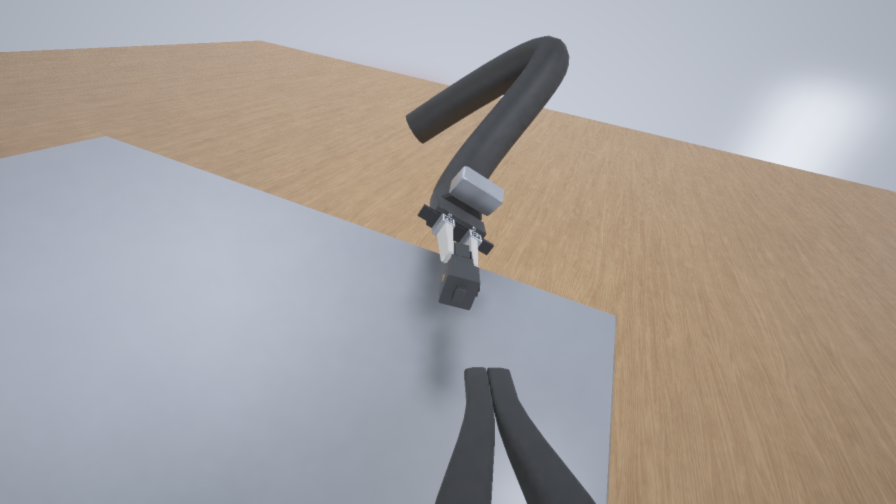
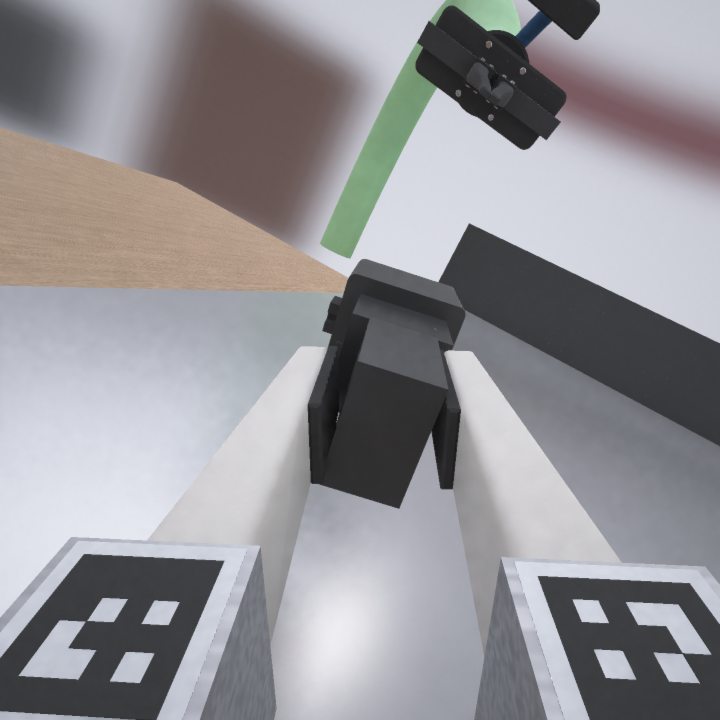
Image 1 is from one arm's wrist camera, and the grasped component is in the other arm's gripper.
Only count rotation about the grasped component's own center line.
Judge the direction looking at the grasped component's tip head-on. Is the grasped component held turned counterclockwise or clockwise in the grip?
counterclockwise
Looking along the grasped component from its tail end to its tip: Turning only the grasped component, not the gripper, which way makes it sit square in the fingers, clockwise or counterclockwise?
counterclockwise
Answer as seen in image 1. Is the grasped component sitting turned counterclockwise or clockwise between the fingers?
counterclockwise
